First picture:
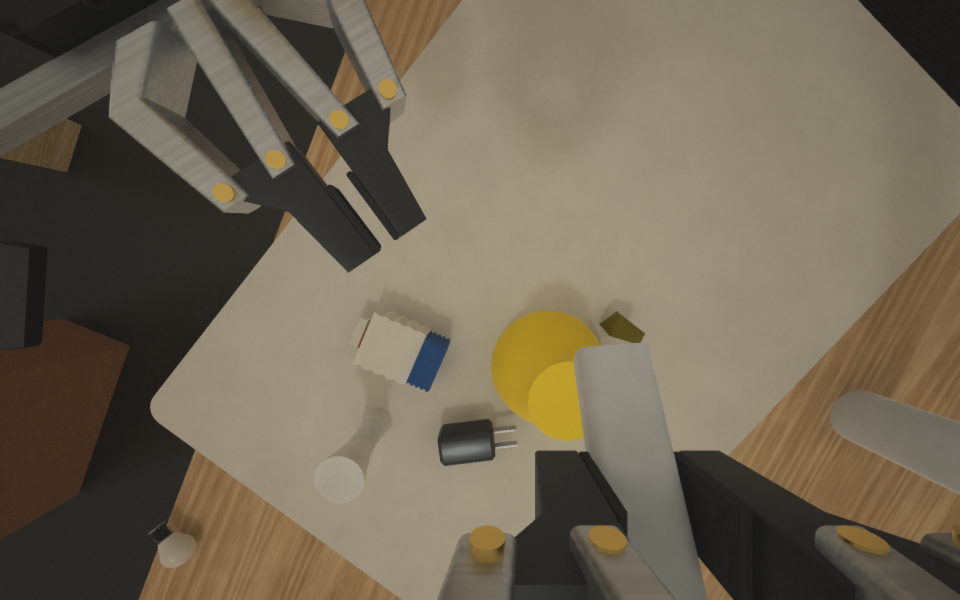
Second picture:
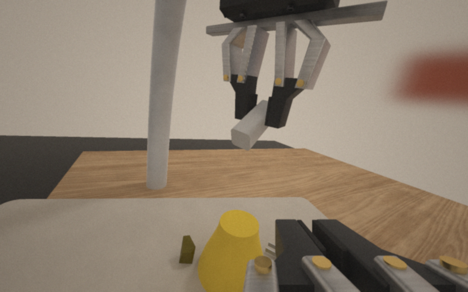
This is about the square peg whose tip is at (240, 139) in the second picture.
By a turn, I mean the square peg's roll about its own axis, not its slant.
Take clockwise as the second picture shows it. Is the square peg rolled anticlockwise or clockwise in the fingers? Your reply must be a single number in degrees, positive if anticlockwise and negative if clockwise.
-9.2
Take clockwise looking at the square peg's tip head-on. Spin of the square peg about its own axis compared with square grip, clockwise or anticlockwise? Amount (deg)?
9.2 degrees clockwise
